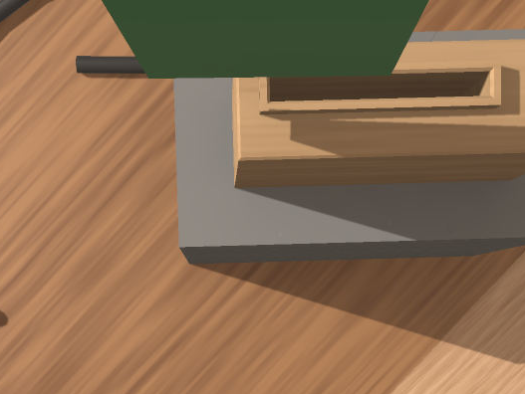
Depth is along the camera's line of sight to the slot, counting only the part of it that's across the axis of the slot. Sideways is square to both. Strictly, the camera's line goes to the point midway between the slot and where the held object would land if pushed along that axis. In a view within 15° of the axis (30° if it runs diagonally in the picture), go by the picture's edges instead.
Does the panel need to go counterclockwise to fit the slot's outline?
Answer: Yes
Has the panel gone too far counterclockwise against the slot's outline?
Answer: No
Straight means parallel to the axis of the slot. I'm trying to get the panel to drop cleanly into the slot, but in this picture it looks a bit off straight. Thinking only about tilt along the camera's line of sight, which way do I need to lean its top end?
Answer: Away from the camera
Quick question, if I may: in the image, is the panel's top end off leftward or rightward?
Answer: It is off 3.2° leftward.
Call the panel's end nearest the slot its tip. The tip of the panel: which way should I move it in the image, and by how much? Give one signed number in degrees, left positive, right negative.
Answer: 3.2°
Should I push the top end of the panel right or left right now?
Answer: Right
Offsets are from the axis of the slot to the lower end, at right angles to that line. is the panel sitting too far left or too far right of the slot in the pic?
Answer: too far left
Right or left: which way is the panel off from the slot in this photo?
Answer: It's off to the left.
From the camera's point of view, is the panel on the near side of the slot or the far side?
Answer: The near side.
